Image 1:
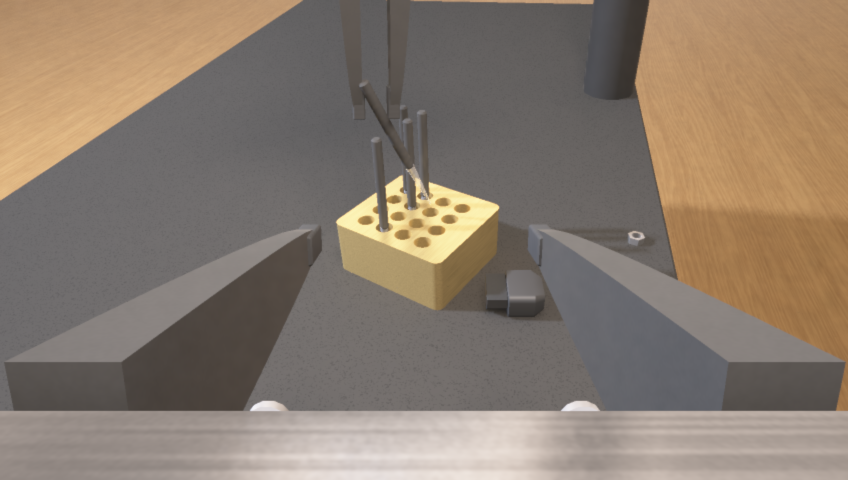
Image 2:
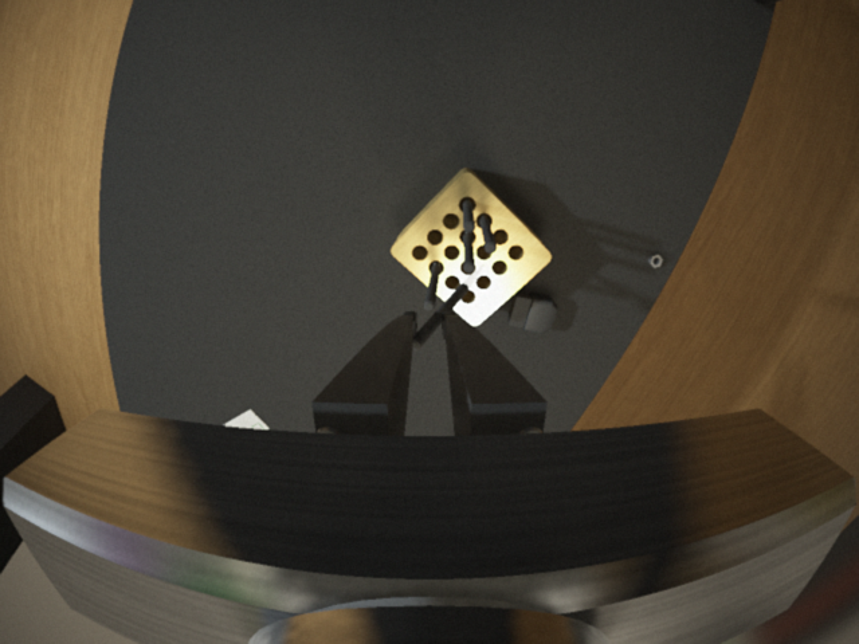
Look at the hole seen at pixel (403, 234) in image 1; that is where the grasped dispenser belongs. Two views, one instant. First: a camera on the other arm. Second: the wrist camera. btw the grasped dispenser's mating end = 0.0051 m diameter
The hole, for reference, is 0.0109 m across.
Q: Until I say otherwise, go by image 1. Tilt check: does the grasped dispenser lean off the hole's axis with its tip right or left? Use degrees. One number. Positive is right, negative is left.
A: 21
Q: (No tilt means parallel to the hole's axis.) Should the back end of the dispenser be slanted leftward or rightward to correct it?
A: It should be slanted rightward.
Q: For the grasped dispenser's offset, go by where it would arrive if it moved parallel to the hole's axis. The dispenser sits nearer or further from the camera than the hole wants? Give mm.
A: Further, 18 mm.
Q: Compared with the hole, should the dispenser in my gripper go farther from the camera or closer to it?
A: It should go closer to the camera.
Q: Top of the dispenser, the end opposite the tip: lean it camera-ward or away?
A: Away
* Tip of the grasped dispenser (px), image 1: (430,203)
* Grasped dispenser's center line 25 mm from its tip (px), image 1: (414,174)
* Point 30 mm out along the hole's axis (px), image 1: (400,191)
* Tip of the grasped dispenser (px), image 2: (483,265)
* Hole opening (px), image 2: (452,282)
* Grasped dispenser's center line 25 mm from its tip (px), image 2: (468,282)
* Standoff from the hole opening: 10 mm
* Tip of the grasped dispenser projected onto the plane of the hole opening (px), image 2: (482,260)
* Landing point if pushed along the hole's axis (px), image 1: (430,216)
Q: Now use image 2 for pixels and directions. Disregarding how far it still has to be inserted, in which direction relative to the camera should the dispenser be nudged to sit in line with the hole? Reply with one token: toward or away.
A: away
